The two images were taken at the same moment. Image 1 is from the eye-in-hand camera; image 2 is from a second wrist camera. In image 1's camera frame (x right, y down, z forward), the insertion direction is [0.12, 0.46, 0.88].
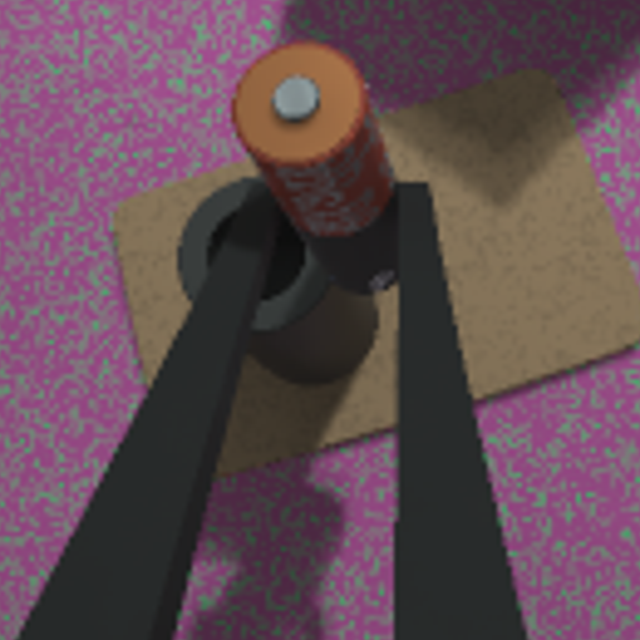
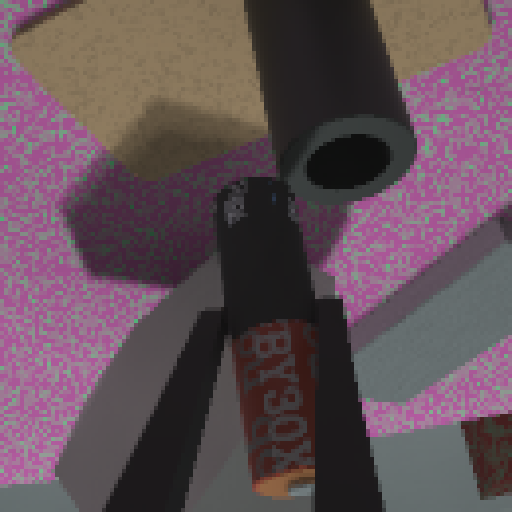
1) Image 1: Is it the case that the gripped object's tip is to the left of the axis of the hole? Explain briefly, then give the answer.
Leading end at [366, 247], hole at [256, 252]
Gap along the axis ≈ 4.6 mm
Pushed straight in, it lands at [371, 256]
Its miss has a component of 115.4 px right
Scale that way ≈ 6.62 px/mm
Offset = 115.4 / 6.62 = 17.4 mm
Answer: No
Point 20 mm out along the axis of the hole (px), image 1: [220, 208]
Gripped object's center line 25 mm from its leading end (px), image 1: [337, 187]
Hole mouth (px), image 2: [348, 163]
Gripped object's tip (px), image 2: [253, 200]
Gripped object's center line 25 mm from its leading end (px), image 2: [275, 330]
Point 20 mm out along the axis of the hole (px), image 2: [373, 259]
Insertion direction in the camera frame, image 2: [-0.18, -0.80, 0.57]
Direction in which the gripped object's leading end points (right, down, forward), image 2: [-0.18, -0.80, 0.57]
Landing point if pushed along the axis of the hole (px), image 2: [249, 179]
